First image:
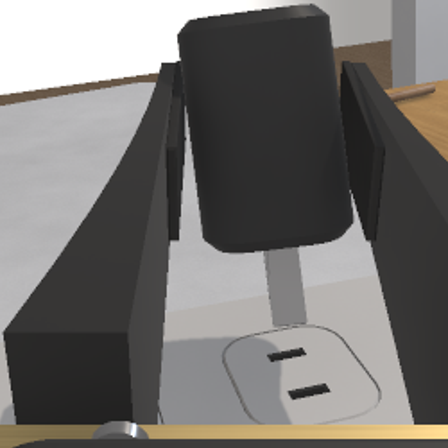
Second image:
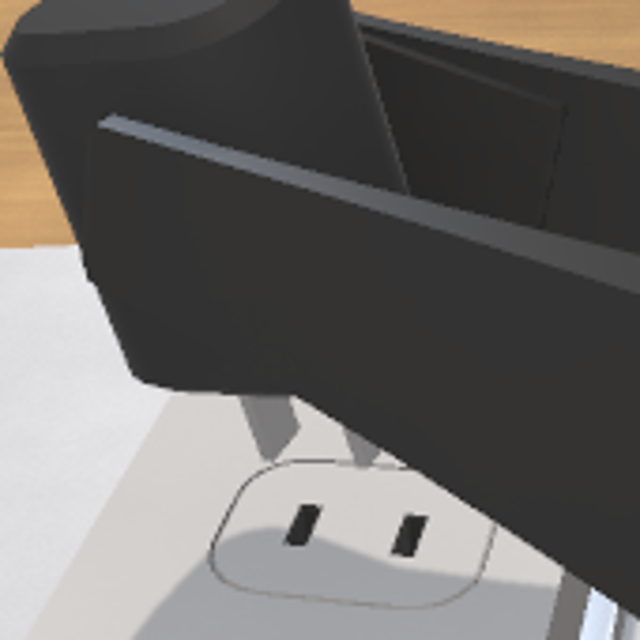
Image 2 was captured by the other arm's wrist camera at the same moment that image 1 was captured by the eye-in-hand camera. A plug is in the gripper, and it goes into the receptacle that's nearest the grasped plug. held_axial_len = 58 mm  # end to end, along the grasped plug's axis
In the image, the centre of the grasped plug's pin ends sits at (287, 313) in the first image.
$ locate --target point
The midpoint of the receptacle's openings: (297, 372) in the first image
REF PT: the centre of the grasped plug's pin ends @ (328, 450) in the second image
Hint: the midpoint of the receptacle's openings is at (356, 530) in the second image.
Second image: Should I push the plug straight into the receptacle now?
No. Swing the plug's top 12 degrees right and 3 degrees towards the camera, pivoting on its leading end. Roll it 14 degrees counterclockwise, as seen from its top. Move the plug 2.2 mm right. Then slide it straight in.
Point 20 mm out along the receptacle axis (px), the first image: (293, 277)
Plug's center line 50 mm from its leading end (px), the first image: (255, 55)
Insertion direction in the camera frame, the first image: [0.06, 0.97, 0.24]
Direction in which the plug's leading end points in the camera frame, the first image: [0.13, 0.99, 0.03]
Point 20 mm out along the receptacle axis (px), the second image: (342, 386)
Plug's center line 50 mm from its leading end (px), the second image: (184, 49)
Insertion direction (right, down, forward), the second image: [0.07, 0.86, 0.51]
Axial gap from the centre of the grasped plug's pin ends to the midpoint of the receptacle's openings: 11.6 mm
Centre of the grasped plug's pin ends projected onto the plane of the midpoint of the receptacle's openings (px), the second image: (337, 532)
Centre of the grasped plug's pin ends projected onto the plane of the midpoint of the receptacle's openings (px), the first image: (290, 367)
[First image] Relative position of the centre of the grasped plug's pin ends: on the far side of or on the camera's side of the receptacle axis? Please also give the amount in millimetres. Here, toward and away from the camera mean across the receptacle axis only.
Far side, 1.7 mm
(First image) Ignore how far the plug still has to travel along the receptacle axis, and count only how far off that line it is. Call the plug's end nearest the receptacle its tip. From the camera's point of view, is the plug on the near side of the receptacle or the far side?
The far side.
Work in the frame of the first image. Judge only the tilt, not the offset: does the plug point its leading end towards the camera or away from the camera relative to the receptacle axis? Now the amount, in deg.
Towards, 11 degrees
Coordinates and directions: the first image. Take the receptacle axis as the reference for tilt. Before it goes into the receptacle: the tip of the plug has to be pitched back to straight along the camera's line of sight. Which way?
Away from the lens
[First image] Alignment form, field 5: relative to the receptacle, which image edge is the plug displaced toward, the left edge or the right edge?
Left edge
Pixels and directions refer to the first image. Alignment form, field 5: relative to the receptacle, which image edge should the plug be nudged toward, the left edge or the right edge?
Right edge
